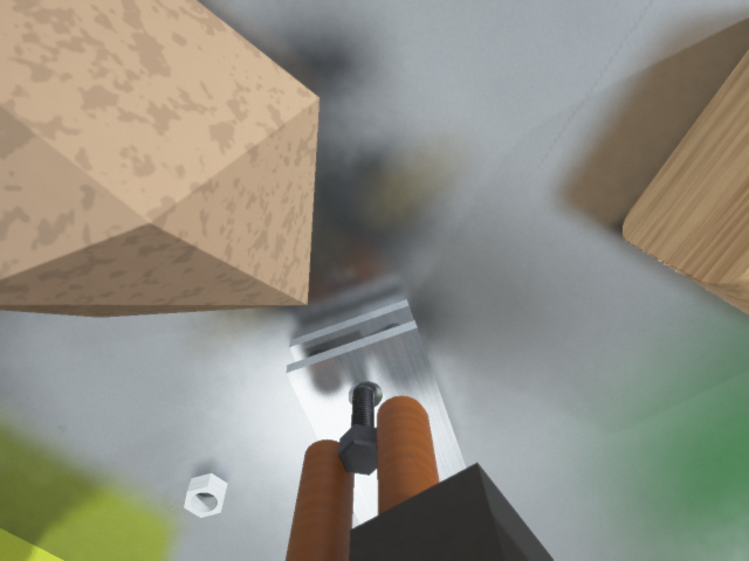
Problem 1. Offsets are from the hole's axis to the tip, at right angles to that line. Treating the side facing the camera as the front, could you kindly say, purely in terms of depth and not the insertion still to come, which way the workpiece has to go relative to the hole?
Toward the back
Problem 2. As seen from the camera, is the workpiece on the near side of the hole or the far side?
near
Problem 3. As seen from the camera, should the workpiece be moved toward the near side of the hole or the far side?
far
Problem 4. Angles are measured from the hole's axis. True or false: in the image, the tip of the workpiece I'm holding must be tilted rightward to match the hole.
False
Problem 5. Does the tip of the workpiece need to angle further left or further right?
Further left
